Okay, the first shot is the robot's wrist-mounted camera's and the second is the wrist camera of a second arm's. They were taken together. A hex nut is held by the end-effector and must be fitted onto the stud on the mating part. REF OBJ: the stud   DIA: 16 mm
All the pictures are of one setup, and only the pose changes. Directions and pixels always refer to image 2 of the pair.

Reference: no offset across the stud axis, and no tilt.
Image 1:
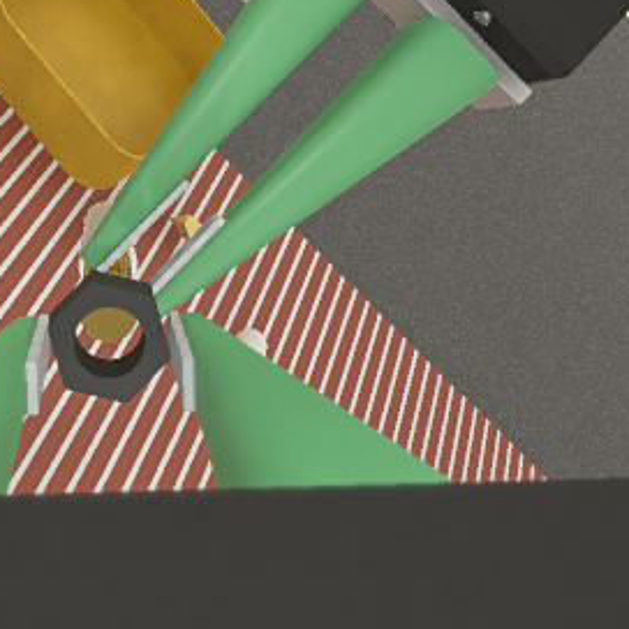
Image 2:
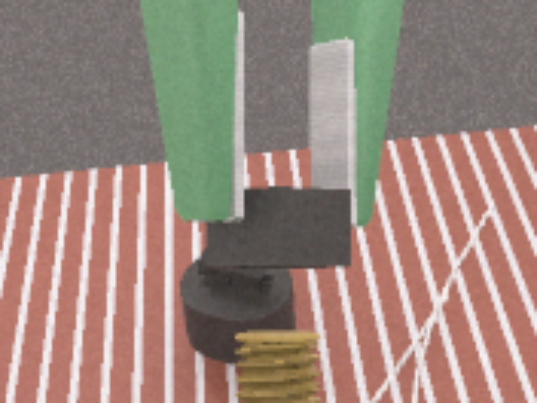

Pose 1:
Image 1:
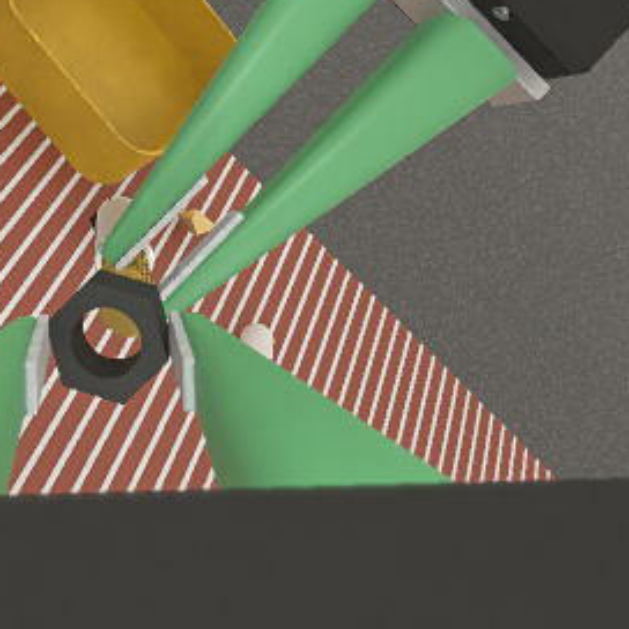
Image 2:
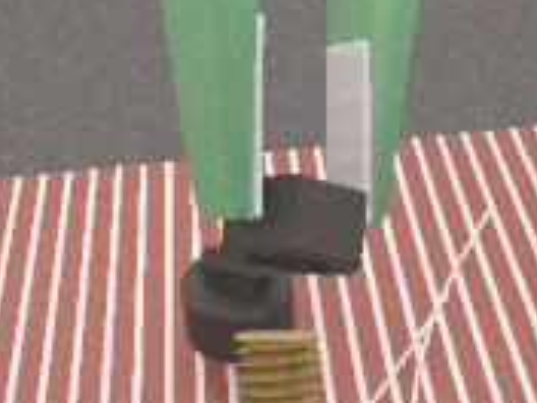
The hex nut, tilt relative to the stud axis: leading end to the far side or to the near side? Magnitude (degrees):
near side, 8°
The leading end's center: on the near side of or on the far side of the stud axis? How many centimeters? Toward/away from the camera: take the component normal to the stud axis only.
far side, 0.33 cm
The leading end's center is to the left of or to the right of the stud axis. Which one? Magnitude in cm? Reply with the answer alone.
right, 0.20 cm
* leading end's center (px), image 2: (288, 263)
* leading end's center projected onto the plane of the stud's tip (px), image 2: (288, 332)
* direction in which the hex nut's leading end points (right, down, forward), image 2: [-0.12, 0.96, -0.27]

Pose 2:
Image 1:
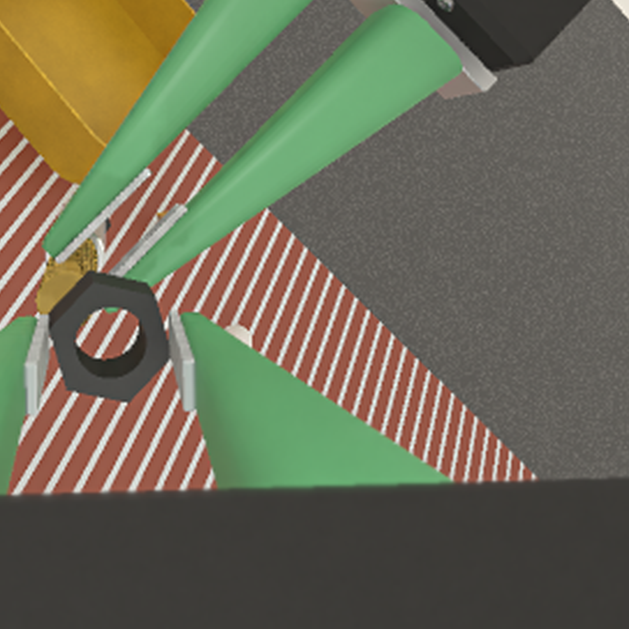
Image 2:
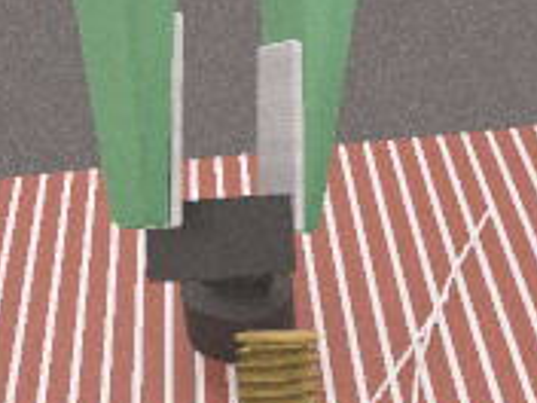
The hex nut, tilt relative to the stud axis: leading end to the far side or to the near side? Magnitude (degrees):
far side, 3°
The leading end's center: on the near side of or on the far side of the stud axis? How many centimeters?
near side, 0.46 cm
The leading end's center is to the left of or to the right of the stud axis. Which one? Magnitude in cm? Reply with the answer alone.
left, 0.98 cm
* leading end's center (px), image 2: (223, 275)
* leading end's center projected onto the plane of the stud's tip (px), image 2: (223, 334)
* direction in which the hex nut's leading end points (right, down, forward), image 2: [0.07, 0.99, -0.08]
